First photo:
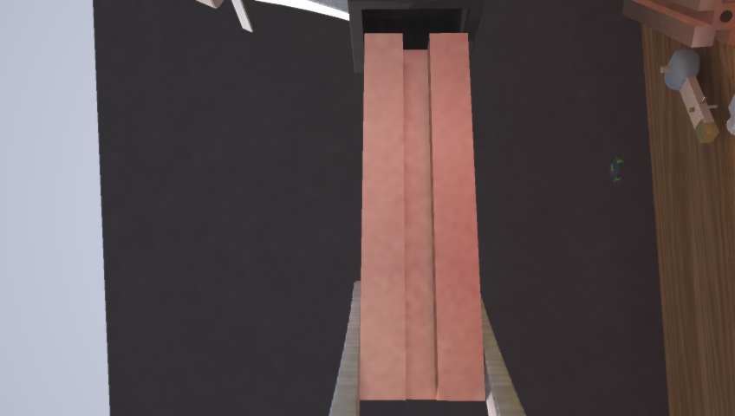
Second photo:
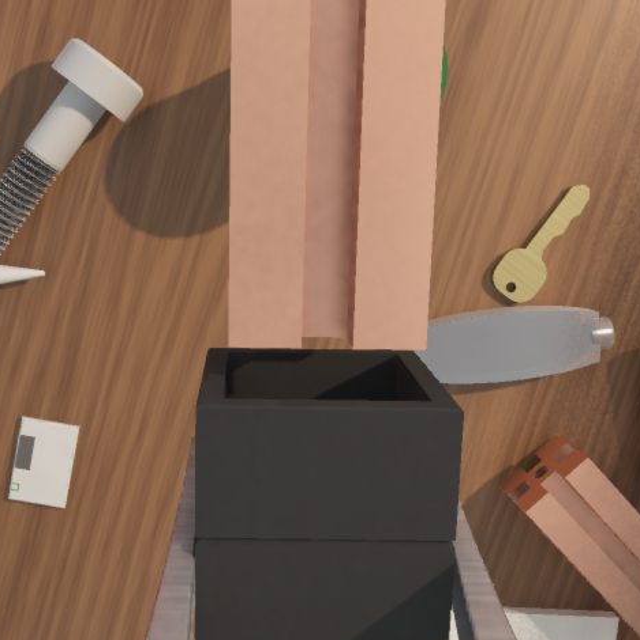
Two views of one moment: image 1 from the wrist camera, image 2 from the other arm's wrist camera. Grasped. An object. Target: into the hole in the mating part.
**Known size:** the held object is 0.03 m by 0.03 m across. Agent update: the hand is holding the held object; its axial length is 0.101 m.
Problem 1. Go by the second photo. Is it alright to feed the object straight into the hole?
Yes. It's lined up and straight, so guide it straight in.
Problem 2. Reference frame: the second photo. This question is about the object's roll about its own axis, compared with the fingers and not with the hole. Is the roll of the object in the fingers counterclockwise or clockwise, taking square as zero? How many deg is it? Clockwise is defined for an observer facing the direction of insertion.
counterclockwise, 1 deg
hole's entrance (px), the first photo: [412, 40]
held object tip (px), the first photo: [413, 61]
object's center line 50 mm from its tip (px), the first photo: [415, 212]
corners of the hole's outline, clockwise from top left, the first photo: [361, 9], [469, 8], [456, 67], [365, 67]
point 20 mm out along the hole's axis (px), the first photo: [413, 96]
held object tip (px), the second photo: [319, 329]
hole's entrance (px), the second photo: [319, 374]
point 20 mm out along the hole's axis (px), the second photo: [323, 257]
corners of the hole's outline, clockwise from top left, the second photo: [227, 352], [397, 354], [432, 401], [222, 398]
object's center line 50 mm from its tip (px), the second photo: [329, 18]
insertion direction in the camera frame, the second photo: [-0.01, 0.98, 0.20]
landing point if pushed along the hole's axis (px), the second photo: [318, 373]
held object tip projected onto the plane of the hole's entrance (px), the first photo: [413, 40]
